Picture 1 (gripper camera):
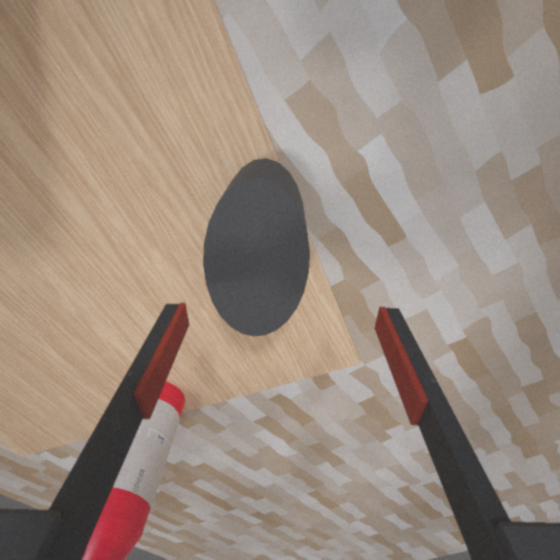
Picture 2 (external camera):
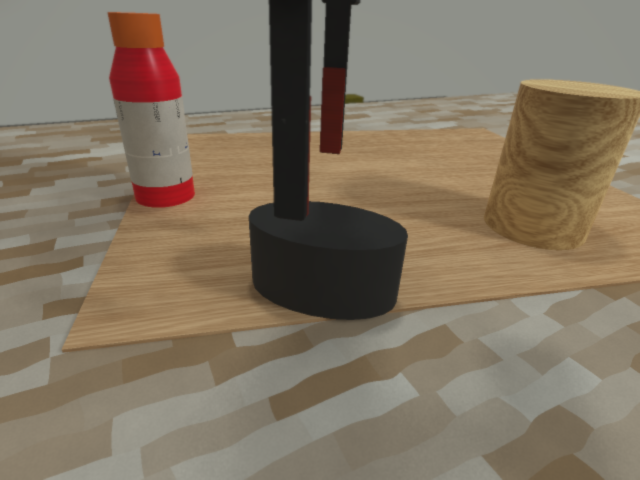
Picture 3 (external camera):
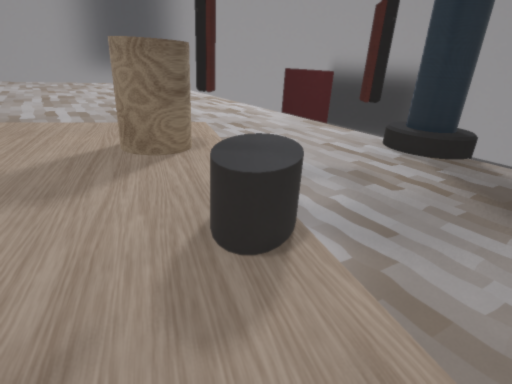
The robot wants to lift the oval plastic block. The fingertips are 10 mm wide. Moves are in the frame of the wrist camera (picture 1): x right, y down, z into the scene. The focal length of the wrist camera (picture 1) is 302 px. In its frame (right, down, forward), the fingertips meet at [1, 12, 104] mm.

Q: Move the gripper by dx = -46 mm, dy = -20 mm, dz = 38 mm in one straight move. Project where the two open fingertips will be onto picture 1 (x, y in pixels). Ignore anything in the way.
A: [115, 261] and [253, 264]

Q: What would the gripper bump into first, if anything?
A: The oval plastic block

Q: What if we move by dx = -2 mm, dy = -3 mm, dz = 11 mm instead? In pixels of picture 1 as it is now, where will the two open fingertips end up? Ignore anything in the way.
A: [191, 302] and [361, 305]

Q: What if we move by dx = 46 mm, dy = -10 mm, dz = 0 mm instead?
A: [322, 283] and [511, 286]
